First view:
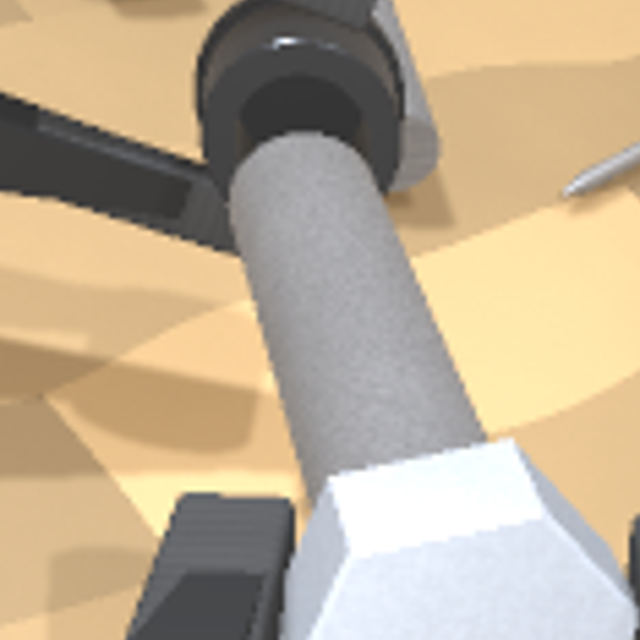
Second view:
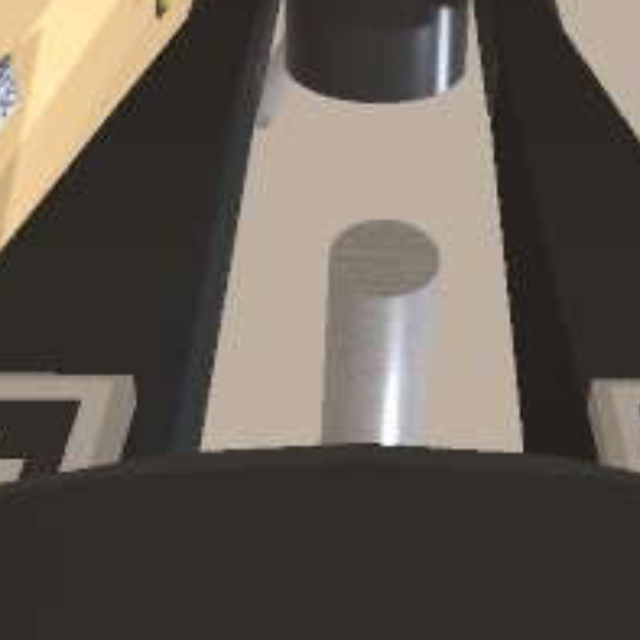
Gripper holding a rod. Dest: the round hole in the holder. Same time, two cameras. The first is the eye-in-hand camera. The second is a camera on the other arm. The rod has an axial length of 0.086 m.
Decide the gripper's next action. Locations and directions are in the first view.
Tilt the rod's tail end 7 degrees left and 5 degrees towards the camera, pivoting on its tip. Move the rod 2.6 mm away from the camera. Then slide it straight in.
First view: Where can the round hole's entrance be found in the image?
(302, 141)
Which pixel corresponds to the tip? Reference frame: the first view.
(303, 204)
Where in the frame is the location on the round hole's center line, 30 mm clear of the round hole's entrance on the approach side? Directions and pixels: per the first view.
(305, 222)
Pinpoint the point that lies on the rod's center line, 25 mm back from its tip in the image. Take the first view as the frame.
(339, 304)
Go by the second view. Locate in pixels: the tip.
(384, 256)
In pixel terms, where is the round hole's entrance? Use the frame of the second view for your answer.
(375, 65)
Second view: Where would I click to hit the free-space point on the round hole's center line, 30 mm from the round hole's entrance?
(369, 245)
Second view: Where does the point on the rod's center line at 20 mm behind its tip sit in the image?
(377, 350)
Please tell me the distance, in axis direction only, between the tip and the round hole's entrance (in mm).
31.3
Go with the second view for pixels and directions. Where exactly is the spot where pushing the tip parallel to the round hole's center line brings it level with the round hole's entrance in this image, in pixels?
(392, 68)
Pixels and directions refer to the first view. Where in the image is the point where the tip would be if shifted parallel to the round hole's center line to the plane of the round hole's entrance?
(300, 121)
